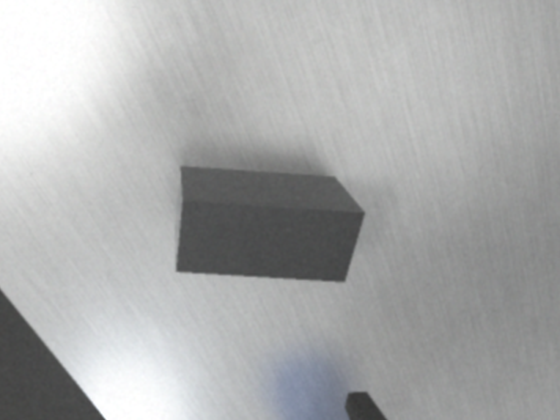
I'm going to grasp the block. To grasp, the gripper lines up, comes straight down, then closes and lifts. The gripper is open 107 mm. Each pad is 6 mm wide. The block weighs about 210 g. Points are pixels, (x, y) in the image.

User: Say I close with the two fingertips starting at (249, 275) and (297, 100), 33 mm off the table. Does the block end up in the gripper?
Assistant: Yes
